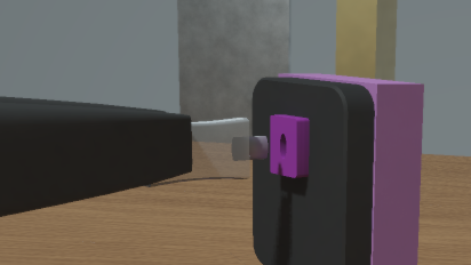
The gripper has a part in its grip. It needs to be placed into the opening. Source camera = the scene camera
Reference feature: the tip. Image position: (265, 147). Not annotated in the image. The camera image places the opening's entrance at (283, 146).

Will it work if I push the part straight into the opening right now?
Yes. It's lined up and straight, so slide it straight in.
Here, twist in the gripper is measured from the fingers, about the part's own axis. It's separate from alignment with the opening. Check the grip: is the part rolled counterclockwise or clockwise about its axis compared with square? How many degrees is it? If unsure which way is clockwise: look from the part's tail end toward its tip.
0°
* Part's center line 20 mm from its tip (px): (197, 151)
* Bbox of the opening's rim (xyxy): [279, 133, 286, 159]
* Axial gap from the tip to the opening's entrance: 6 mm
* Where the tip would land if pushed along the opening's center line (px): (283, 146)
